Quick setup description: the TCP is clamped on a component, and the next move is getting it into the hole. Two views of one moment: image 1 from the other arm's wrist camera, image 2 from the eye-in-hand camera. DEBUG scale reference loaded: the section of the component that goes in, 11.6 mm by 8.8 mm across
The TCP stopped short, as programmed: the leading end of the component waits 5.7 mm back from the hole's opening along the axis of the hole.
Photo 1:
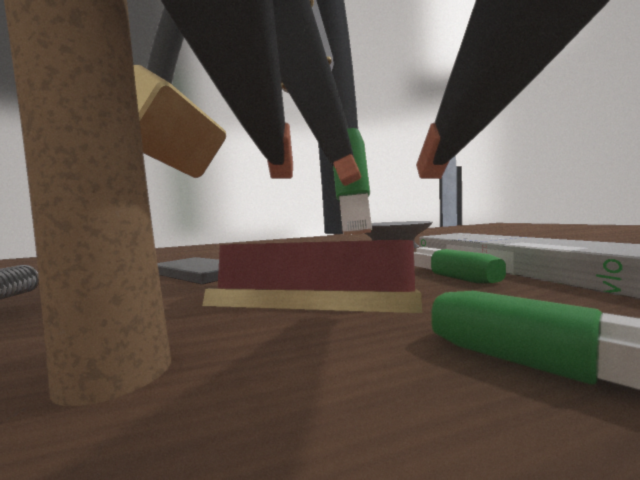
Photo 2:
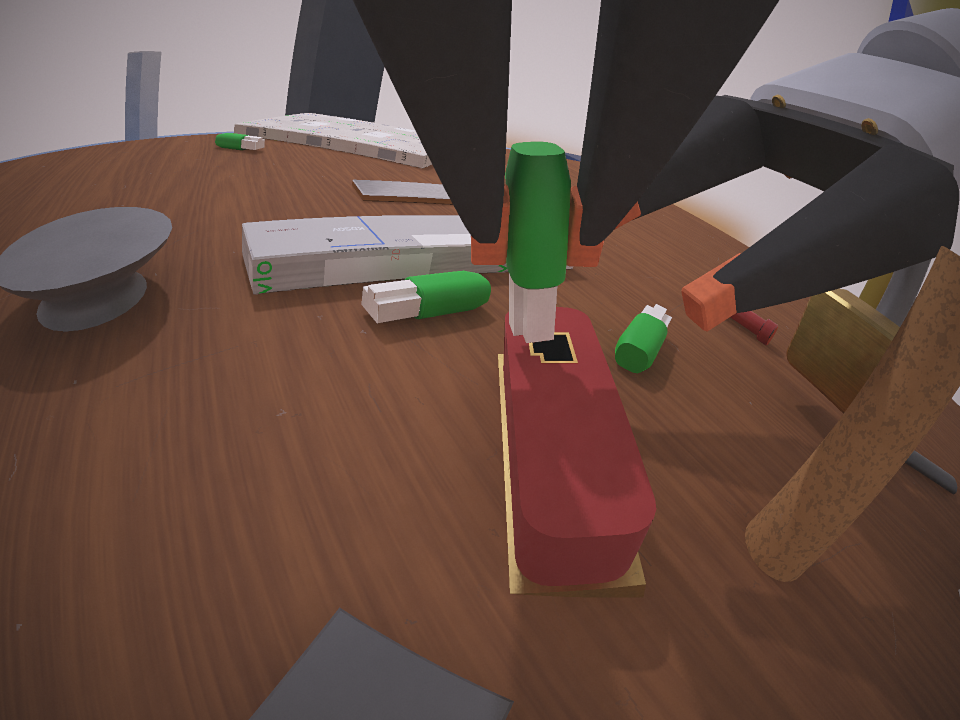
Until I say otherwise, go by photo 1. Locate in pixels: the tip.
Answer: [357, 232]
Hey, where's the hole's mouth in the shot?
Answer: [355, 244]
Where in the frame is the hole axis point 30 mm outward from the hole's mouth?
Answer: [354, 169]
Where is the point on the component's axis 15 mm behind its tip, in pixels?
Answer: [353, 197]
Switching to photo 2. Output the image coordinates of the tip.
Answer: [533, 327]
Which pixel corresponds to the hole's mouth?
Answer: [555, 347]
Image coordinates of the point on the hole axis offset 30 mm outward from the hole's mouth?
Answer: [566, 232]
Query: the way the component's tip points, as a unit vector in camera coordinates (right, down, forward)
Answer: [0.04, 0.76, 0.65]
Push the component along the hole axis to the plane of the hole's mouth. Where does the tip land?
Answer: [532, 347]
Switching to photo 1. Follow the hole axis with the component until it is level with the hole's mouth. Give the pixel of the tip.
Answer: [357, 245]
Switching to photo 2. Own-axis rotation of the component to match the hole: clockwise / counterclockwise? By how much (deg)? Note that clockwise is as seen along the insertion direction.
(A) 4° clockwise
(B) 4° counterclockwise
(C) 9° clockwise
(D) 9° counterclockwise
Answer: C
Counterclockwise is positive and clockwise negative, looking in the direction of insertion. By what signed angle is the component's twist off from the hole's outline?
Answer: +9°
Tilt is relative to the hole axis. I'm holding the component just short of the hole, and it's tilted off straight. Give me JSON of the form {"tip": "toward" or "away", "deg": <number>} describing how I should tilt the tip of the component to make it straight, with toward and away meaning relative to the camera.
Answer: {"tip": "toward", "deg": 6}
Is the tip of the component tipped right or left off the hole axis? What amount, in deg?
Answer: Right, 1°
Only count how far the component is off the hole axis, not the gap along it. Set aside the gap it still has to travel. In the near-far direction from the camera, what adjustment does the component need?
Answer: Move it farther from the camera.
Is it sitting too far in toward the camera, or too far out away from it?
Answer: Too far in toward the camera
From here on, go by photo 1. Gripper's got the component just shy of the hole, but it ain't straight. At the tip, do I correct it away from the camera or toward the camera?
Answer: Away
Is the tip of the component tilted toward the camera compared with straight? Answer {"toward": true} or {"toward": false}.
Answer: {"toward": true}
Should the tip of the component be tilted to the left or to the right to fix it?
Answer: The tip should be tilted to the left.
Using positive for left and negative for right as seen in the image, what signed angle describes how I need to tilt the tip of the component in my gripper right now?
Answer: 5°
